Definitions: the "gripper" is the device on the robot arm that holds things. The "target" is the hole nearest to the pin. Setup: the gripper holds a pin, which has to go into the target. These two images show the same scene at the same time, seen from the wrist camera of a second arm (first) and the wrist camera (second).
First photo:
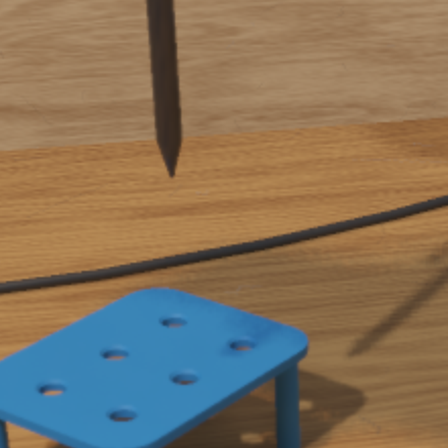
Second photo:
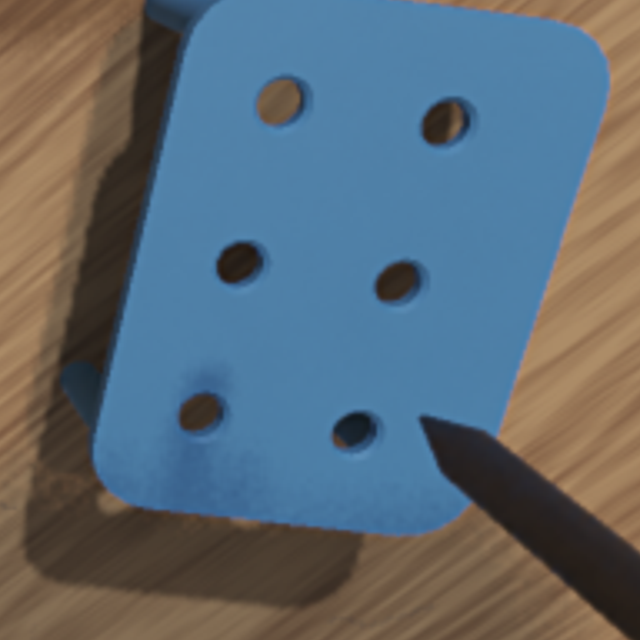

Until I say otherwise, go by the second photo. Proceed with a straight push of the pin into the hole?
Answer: Yes. It's lined up and straight, so slide it straight in.
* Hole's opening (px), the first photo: x=185, y=376
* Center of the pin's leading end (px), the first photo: x=172, y=177
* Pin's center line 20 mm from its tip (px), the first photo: x=164, y=67
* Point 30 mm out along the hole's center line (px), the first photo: x=175, y=231
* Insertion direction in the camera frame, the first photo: [-0.02, 0.83, 0.56]
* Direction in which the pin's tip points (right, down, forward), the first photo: [-0.01, 0.83, 0.56]
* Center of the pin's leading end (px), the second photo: x=422, y=418
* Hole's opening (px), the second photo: x=241, y=267
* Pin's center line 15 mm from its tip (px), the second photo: x=523, y=502
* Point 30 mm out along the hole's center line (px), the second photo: x=366, y=371
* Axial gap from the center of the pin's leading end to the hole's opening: 40.3 mm
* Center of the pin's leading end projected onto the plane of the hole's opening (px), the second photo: x=241, y=266
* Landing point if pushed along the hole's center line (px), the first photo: x=185, y=376
